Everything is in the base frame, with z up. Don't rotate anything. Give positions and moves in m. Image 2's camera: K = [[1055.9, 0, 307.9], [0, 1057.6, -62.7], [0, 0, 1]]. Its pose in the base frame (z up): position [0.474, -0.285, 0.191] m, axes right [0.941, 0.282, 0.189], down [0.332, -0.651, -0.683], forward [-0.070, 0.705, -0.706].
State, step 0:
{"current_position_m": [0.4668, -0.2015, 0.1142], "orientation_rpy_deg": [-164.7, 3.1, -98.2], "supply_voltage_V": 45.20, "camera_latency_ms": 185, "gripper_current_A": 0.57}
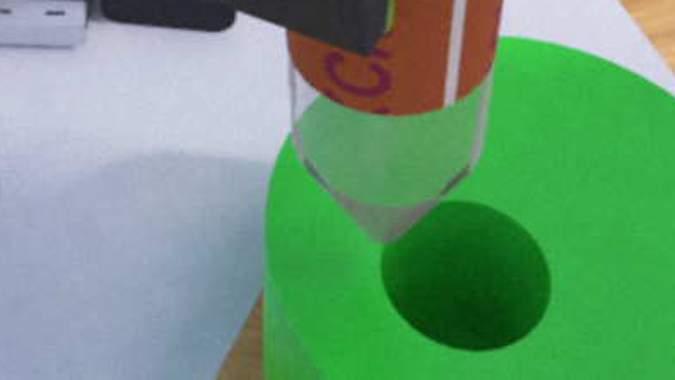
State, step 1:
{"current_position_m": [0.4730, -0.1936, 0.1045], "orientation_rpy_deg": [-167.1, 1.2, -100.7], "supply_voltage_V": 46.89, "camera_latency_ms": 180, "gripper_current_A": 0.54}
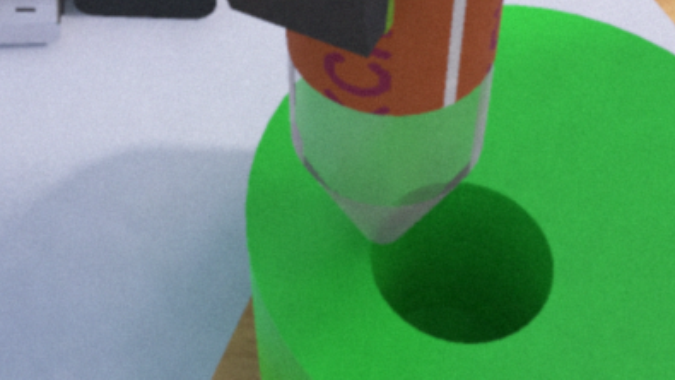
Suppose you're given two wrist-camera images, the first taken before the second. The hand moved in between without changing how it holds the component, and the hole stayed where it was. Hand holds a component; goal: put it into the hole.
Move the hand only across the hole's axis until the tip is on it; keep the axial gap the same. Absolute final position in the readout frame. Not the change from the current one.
[0.4854, -0.1959, 0.1074]
